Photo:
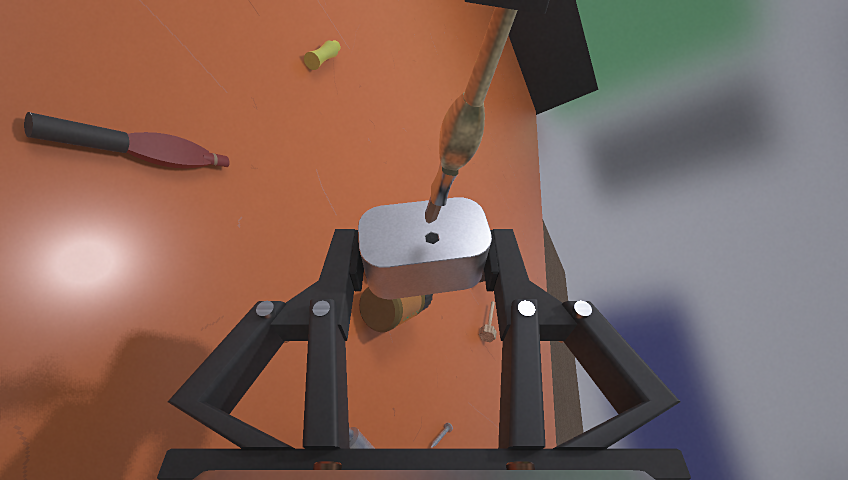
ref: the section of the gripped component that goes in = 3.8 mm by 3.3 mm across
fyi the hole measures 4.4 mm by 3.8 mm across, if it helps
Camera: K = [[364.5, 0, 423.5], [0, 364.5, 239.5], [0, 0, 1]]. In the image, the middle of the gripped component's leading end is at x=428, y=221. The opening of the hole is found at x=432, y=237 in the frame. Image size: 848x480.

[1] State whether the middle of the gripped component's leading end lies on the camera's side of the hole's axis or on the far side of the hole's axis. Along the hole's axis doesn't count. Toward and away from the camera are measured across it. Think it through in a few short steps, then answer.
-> Tip at x=428, y=221, hole at x=432, y=237
Gap along the axis ≈ 6.7 mm
Pushed straight in, it lands at x=428, y=235
Its miss has a component of 2.2 px away from the camera
Scale that way ≈ 2.72 px/mm
Offset = 2.2 / 2.72 = 0.8 mm
=> far side
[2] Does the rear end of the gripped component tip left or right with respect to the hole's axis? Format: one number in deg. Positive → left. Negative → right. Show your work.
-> Tip at x=428, y=221
50 mm back along its center line: x=494, y=40
If it were straight, that would be at x=433, y=38
The difference has a component of 62.3 px right
At about 5.76 px/mm, that's 62.3 / 5.76 = 10.8 mm
Its rear end leans asin(10.8 / 50) = 12° that way, so its tip points left
=> -12
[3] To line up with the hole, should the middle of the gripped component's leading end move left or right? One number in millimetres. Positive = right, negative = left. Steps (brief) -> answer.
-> Tip at x=428, y=221, hole at x=432, y=237
Gap along the axis ≈ 6.7 mm
Pushed straight in, it lands at x=428, y=235
Its miss has a component of 3.7 px left
Scale that way ≈ 3.37 px/mm
Offset = 3.7 / 3.37 = 1.1 mm
=> 1.1
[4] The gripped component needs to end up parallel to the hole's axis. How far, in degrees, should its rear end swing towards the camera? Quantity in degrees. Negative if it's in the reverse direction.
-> 3
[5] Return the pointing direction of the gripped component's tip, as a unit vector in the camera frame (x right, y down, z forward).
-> [-0.22, 0.60, 0.77]
